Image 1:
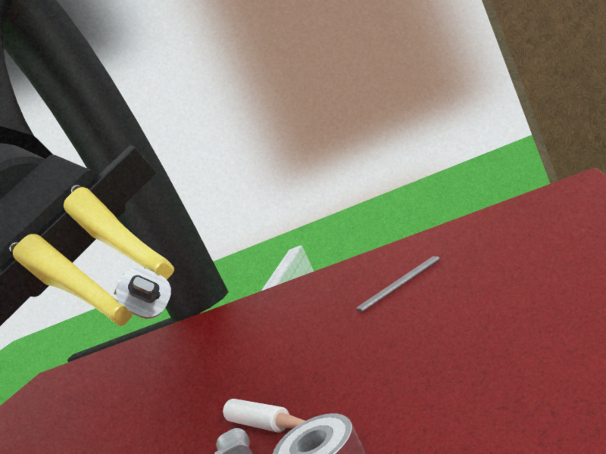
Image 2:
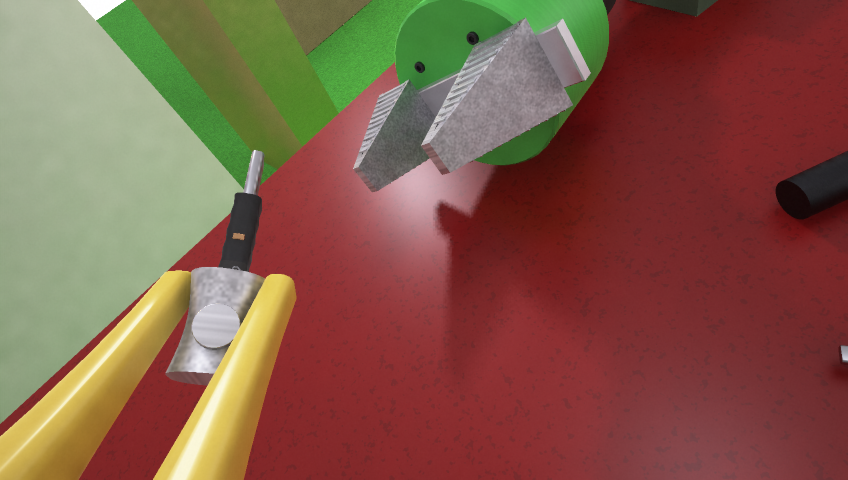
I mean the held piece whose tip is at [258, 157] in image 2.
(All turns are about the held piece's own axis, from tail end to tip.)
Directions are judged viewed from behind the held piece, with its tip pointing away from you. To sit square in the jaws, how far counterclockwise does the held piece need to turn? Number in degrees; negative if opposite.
17

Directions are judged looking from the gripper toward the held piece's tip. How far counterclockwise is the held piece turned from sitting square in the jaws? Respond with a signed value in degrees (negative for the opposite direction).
-17

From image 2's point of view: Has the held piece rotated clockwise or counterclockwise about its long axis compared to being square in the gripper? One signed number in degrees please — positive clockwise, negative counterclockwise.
17

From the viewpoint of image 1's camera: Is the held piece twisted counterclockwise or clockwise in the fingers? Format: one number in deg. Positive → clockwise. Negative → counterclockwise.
-17
